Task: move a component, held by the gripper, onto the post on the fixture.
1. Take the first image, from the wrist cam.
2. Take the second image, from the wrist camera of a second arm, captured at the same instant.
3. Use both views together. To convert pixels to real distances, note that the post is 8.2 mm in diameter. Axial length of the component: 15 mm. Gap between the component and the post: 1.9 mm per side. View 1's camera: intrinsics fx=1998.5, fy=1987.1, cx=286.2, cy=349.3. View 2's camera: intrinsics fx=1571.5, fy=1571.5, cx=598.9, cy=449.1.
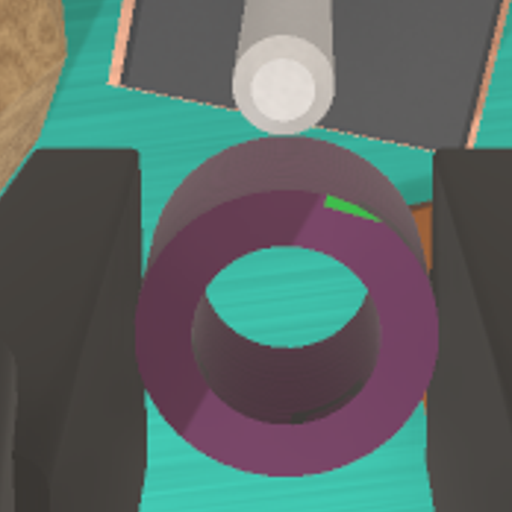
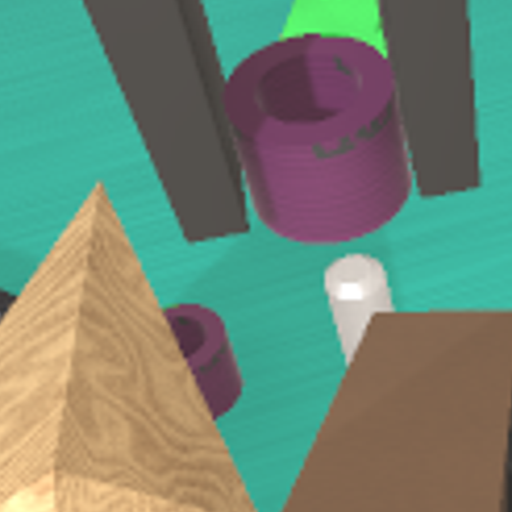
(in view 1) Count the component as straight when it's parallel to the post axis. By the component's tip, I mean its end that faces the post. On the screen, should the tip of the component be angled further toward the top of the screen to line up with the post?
Yes
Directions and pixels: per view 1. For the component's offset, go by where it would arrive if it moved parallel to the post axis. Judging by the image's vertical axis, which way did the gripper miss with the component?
Down
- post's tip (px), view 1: [283, 90]
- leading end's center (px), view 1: [286, 267]
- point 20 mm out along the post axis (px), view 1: [279, 156]
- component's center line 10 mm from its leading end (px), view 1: [286, 311]
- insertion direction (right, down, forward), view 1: [0.01, -0.36, 0.93]
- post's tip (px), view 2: [352, 269]
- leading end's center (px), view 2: [332, 188]
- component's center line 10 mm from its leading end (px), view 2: [317, 123]
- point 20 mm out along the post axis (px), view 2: [323, 160]
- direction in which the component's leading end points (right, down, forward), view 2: [0.04, 0.60, 0.80]
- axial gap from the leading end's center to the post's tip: 22.3 mm
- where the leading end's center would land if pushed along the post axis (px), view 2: [364, 309]
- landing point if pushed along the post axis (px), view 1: [289, 179]
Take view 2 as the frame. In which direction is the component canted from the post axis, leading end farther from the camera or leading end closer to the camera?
closer
